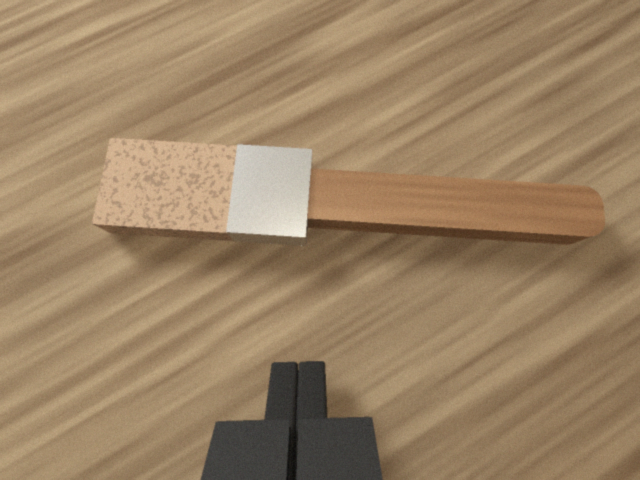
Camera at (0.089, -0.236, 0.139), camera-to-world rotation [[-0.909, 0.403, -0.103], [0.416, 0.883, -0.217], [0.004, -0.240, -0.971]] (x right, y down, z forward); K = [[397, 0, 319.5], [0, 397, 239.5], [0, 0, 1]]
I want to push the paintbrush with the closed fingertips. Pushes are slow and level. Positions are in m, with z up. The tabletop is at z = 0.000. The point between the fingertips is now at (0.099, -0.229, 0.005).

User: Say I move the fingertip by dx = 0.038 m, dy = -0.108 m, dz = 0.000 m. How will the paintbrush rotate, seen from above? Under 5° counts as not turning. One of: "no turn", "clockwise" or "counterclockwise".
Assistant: clockwise

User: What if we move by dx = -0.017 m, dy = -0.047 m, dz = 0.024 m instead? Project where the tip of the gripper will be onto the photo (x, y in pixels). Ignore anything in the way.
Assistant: (282, 199)
